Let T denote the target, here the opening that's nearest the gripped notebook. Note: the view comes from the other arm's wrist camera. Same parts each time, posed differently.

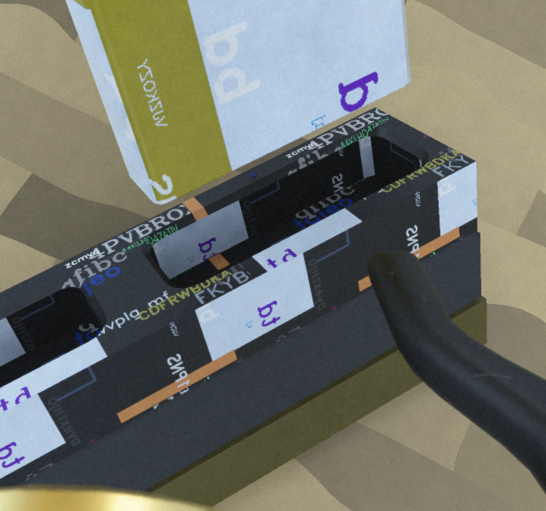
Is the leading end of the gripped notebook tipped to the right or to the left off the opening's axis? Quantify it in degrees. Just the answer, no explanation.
0°

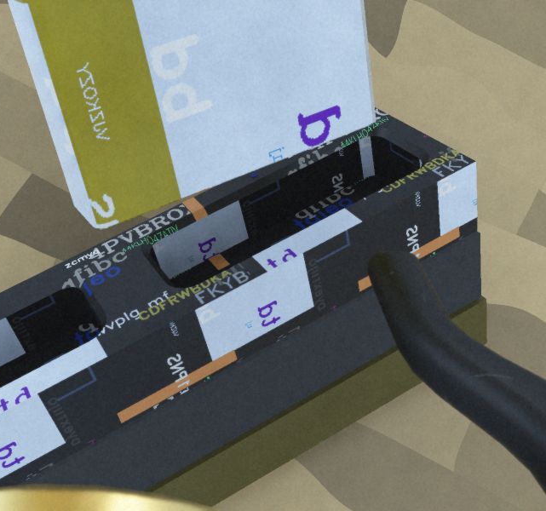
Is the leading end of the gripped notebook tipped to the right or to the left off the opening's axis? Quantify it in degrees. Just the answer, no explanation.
Left, 2°

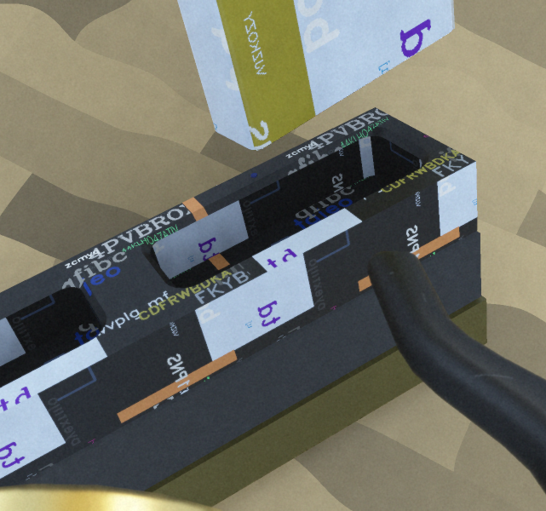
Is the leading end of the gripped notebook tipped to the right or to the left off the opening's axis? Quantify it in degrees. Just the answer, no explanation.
Right, 1°

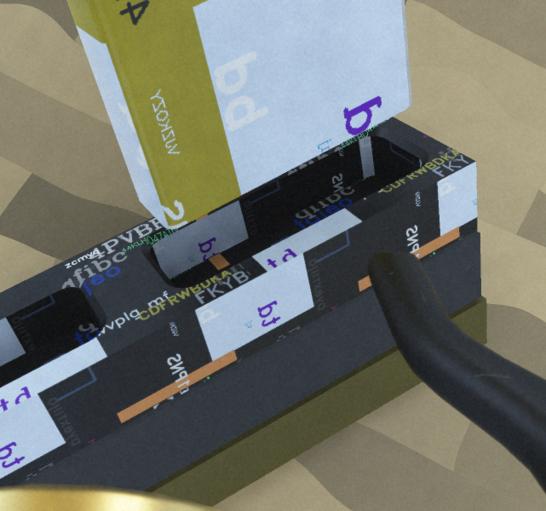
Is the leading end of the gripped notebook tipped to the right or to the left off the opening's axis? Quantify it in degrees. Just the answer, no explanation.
0°

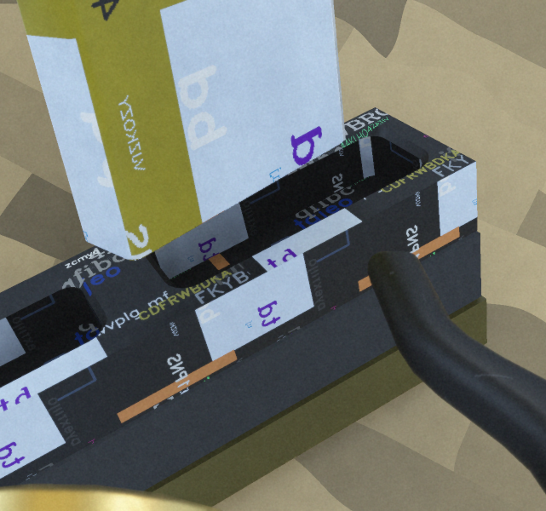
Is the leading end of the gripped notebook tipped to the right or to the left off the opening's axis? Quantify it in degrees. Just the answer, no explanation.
Left, 4°

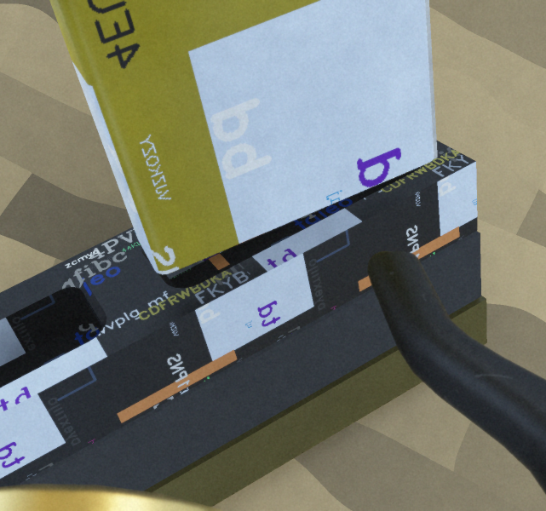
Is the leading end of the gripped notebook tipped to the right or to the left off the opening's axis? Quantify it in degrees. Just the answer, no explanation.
0°

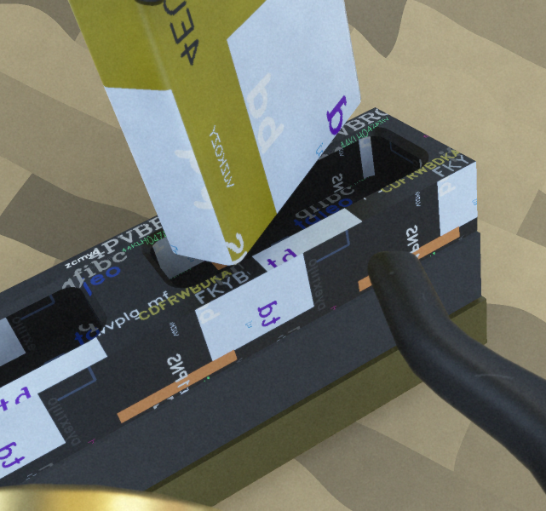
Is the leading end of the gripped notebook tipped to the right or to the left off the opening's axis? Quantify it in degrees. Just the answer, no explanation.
Right, 3°

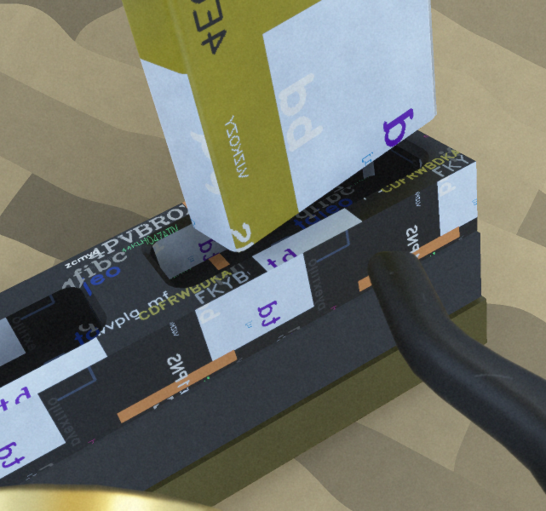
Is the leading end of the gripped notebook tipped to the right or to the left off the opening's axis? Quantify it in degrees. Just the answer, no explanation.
0°
